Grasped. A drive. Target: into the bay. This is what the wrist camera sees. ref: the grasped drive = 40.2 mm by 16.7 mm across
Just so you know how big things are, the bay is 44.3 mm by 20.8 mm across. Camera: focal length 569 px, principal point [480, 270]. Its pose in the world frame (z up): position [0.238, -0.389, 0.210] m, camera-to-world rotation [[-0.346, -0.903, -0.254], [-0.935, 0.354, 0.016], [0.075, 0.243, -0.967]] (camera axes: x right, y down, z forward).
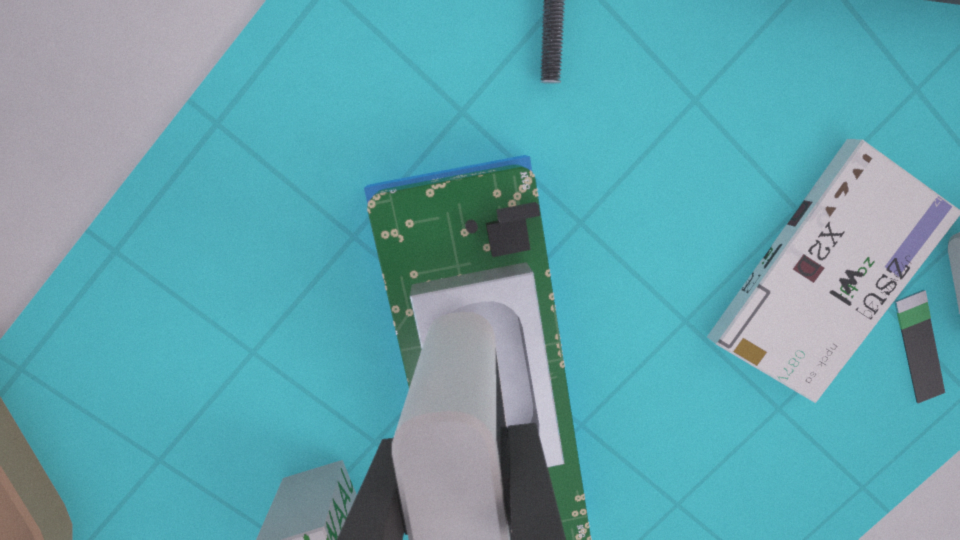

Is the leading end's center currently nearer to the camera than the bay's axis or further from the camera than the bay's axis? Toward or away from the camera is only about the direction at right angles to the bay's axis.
nearer
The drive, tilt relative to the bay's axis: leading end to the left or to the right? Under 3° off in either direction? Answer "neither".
right
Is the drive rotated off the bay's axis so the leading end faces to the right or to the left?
right
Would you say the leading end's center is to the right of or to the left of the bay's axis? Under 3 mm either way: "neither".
left
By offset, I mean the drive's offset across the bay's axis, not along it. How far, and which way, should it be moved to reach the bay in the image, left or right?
5.8 mm right
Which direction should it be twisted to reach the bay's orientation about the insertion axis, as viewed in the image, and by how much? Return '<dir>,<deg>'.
counterclockwise,2.7
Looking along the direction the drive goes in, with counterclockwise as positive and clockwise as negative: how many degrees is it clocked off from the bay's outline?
-2.7°
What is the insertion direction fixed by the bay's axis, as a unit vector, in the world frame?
[0.00, 0.00, -1.00]
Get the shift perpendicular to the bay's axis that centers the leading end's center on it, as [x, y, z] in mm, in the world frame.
[-2.4, -5.4, 0.0]
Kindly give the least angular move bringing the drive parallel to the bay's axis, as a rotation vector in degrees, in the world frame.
[6, -1, 0]
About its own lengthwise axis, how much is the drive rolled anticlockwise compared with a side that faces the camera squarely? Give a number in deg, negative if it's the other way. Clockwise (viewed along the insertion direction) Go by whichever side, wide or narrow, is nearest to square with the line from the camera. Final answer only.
13.0
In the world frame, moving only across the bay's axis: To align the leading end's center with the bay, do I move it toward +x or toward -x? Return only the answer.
-x
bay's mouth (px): [491, 384]
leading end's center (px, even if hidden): [468, 386]
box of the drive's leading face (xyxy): [432, 315, 502, 453]
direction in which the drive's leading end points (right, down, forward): [0.02, -0.25, 0.97]
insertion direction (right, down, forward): [-0.08, -0.24, 0.97]
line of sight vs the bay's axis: 26.1°
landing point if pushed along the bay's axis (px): [467, 384]
